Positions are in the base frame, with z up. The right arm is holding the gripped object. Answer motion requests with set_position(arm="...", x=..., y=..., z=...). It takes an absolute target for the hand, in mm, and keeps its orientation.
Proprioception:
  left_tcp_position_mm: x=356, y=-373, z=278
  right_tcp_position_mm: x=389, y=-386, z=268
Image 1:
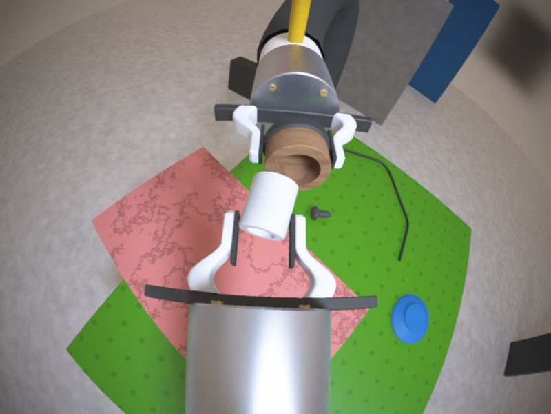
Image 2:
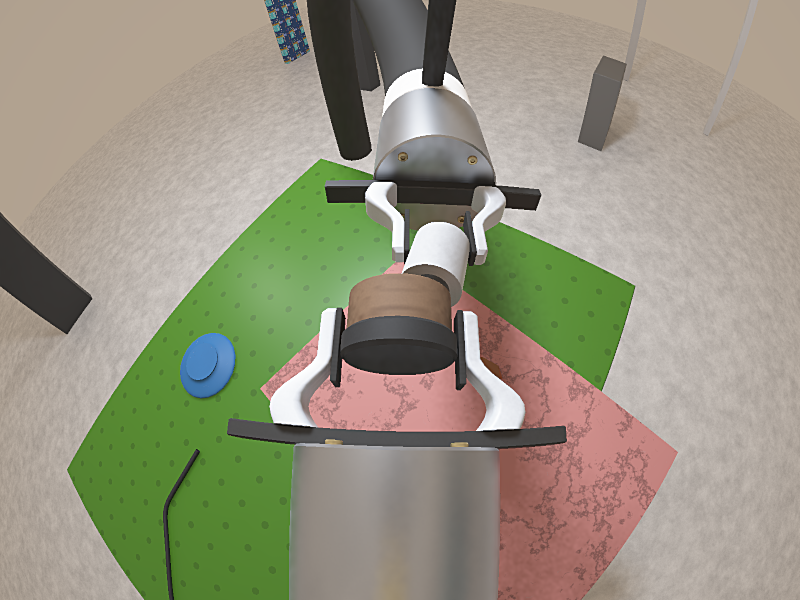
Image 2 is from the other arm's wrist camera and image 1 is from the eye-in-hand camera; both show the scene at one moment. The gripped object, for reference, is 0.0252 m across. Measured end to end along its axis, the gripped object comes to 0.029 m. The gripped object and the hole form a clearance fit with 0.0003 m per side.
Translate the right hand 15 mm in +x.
set_position(arm="right", x=404, y=-386, z=268)
